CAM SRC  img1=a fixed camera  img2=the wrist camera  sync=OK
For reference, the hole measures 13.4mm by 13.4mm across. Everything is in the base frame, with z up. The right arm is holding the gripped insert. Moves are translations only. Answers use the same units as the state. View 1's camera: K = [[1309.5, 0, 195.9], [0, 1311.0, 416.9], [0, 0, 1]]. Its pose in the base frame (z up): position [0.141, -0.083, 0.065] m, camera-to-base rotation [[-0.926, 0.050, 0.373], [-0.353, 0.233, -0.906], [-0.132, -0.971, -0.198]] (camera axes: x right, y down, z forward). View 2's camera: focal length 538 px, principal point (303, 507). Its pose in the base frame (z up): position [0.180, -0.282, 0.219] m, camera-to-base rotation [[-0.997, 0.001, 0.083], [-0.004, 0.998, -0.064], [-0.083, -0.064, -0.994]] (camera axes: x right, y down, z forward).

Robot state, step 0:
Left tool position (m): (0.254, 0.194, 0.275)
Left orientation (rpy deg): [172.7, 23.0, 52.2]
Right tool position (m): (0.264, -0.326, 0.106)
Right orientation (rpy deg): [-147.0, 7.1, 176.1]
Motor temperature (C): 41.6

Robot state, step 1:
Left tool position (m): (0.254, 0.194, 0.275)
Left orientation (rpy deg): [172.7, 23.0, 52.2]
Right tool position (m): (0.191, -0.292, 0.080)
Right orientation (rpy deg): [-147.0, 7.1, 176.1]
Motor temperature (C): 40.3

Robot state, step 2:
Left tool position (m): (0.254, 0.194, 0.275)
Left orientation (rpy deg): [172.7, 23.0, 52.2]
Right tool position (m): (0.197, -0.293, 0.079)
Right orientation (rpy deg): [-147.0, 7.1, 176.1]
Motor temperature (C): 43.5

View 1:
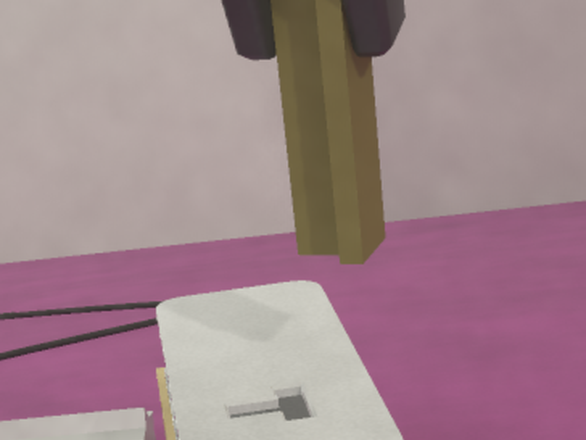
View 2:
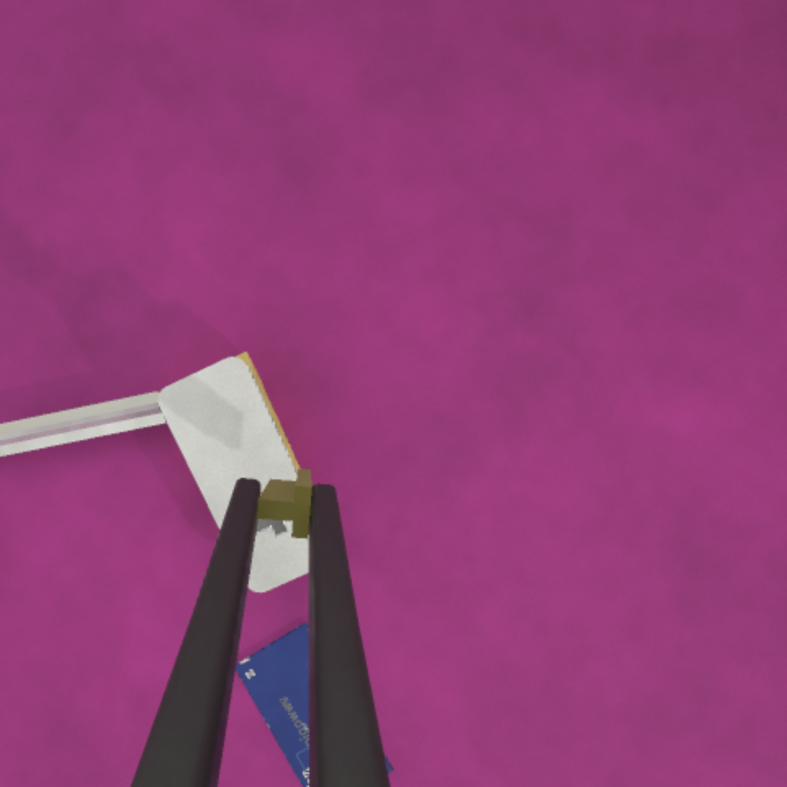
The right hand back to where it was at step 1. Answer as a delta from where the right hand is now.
(-0.006, 0.001, 0.001)
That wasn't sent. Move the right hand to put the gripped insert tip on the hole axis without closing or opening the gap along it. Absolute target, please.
(0.207, -0.278, 0.077)
